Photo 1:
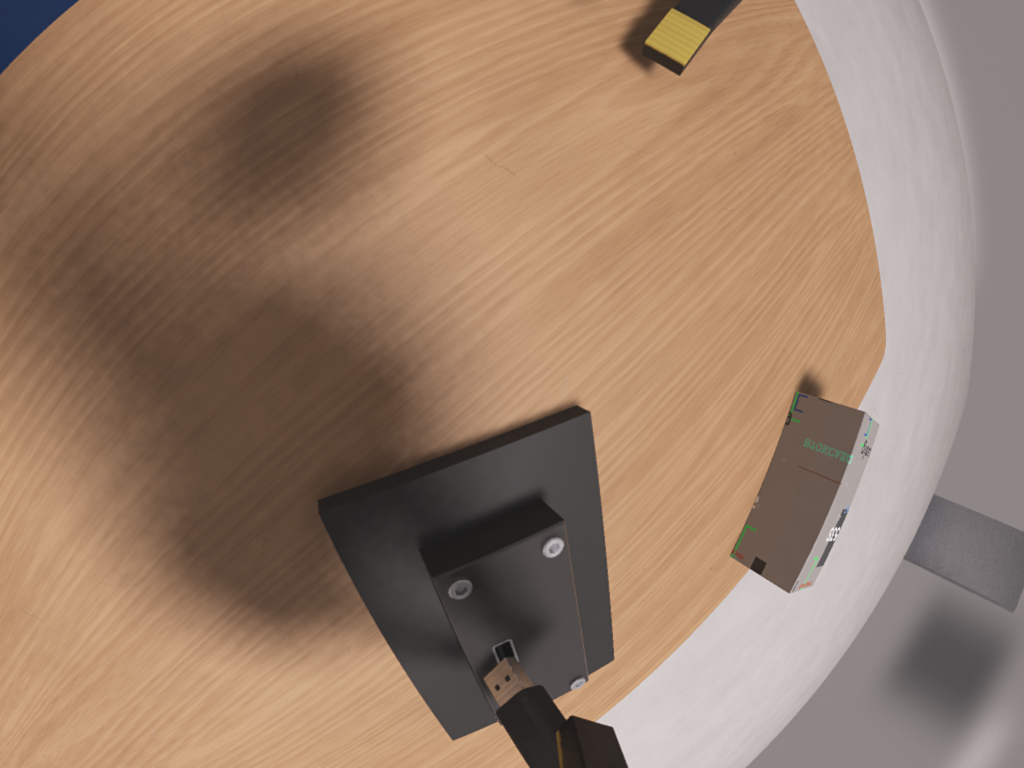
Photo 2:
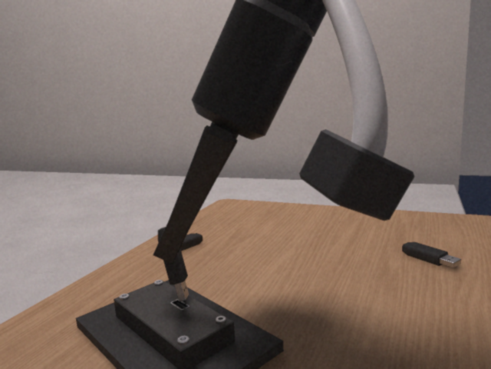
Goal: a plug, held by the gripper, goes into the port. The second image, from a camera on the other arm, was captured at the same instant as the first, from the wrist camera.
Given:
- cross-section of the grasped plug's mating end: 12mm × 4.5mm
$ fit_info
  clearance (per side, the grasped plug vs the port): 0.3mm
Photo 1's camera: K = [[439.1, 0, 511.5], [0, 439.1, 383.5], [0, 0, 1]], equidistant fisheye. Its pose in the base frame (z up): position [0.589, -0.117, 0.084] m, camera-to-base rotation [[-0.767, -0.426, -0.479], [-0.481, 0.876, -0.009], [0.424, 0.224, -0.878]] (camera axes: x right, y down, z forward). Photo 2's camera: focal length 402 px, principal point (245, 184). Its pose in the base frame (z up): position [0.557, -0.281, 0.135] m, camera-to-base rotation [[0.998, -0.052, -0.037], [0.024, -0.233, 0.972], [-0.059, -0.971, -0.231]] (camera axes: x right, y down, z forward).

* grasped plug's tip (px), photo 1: (498, 667)
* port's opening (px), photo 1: (506, 655)
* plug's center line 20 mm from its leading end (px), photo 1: (532, 720)
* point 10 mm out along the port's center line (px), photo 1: (520, 677)
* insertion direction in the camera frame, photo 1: [-0.42, -0.22, 0.88]
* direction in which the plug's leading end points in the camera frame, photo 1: [-0.48, -0.46, 0.75]
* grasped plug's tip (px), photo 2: (184, 297)
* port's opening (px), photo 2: (179, 304)
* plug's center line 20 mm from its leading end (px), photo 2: (176, 268)
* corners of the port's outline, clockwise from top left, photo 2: (171, 302), (177, 299), (188, 306), (181, 309)
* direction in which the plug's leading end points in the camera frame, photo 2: [0.26, 0.97, 0.04]
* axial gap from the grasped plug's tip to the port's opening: 2.9 mm
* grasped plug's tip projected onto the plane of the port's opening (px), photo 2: (184, 302)
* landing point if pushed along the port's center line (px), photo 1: (494, 660)
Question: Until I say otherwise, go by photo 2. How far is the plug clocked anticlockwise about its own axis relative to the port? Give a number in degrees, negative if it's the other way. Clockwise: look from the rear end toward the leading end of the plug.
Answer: -43
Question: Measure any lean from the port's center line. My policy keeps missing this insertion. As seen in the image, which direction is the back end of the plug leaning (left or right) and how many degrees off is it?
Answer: Left, 9 degrees
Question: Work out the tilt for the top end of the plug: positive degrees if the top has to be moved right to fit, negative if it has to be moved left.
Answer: +9°
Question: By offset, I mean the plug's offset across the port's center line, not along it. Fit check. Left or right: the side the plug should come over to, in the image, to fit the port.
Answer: Left
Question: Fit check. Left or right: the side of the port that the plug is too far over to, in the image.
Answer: Right
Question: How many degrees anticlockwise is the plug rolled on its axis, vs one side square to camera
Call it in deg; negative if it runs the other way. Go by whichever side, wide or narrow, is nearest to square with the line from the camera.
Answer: -16
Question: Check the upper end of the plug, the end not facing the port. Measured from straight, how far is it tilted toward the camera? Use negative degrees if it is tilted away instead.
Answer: -13°
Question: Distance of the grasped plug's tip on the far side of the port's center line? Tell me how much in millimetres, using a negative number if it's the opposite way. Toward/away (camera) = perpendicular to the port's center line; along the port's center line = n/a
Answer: 2.2
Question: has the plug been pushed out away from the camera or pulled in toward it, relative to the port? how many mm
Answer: pushed out away from the camera, 2.2 mm
